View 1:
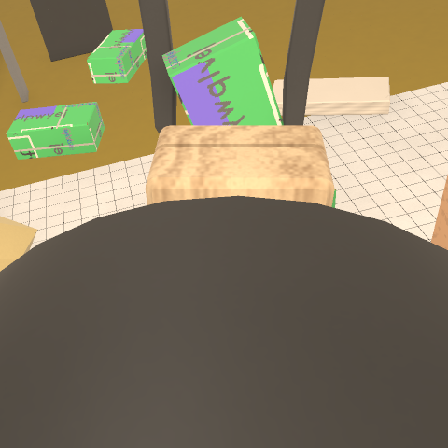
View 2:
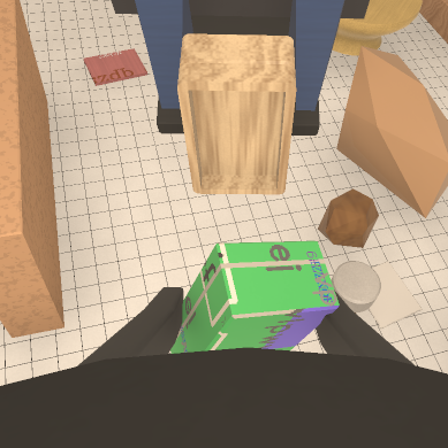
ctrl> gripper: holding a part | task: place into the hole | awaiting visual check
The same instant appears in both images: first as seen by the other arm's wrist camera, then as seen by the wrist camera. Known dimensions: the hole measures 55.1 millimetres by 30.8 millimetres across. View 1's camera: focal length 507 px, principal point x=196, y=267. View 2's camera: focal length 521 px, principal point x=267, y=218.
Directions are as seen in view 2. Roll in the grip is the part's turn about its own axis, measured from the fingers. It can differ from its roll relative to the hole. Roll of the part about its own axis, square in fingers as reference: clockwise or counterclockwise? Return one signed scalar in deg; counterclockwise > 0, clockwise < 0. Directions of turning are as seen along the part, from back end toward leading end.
-20

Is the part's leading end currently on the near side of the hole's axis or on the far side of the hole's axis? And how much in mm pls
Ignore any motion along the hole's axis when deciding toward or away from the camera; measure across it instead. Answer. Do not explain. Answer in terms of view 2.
2.7 mm to the near side

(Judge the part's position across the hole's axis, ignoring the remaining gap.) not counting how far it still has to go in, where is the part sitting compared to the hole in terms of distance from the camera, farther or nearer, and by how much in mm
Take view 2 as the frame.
nearer, 2.7 mm

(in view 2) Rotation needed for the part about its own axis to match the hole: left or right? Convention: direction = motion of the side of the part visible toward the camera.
Left
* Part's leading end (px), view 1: x=239, y=127
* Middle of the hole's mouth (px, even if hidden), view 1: x=237, y=233
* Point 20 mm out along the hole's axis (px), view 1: x=238, y=191
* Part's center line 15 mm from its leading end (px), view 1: x=230, y=109
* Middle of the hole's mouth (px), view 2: x=238, y=146
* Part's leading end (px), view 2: x=235, y=287
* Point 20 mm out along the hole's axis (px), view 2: x=237, y=192
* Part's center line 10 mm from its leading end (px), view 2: x=242, y=317
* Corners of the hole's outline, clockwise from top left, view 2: x=188, y=90, x=285, y=91, x=277, y=189, x=201, y=189
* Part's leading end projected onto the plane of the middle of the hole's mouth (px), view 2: x=238, y=141
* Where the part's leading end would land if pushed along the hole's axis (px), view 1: x=237, y=224
